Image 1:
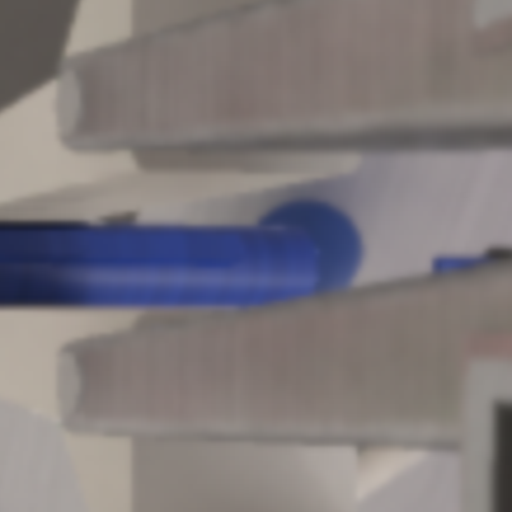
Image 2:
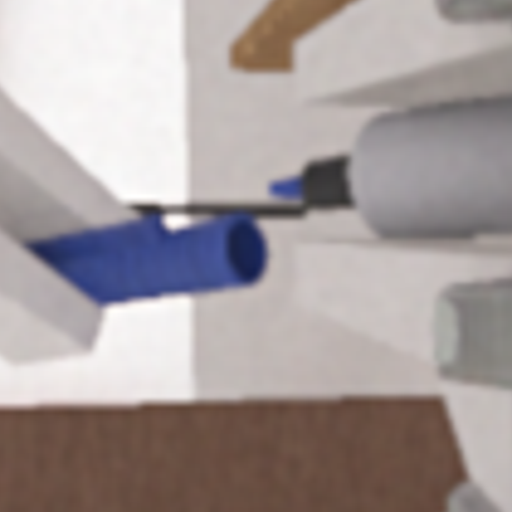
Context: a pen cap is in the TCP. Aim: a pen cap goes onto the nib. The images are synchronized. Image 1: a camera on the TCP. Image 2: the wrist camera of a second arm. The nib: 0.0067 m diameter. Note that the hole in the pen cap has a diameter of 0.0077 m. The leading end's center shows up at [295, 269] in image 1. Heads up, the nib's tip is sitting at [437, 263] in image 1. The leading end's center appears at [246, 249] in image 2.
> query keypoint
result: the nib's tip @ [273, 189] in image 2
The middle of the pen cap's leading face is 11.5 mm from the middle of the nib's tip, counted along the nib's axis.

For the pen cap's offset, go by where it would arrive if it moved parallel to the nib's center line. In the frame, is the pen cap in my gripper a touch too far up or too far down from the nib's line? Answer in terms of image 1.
down

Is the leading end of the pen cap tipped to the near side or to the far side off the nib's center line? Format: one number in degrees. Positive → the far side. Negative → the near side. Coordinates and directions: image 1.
2

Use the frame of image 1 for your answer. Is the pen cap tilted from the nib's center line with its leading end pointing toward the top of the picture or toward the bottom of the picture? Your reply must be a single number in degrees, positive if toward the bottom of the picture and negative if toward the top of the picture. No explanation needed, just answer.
-7

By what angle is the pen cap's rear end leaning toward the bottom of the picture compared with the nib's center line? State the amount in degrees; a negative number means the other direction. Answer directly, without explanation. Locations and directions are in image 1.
7

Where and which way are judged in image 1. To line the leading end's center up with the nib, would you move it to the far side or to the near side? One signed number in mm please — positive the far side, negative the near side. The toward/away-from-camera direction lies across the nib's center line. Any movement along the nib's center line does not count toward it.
-8.9

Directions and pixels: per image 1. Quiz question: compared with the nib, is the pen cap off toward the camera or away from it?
Away from it
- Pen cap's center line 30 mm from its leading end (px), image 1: [49, 265]
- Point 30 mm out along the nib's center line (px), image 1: [185, 224]
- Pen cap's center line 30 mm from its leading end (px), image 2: [86, 278]
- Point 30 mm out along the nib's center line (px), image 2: [111, 207]
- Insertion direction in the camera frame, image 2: [0.67, -0.06, -0.74]
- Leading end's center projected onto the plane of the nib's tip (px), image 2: [314, 245]
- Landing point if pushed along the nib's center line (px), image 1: [383, 282]

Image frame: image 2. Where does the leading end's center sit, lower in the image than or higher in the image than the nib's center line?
Lower

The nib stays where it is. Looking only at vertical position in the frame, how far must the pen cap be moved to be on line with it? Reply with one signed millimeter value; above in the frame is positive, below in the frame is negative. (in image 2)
+7.0 mm
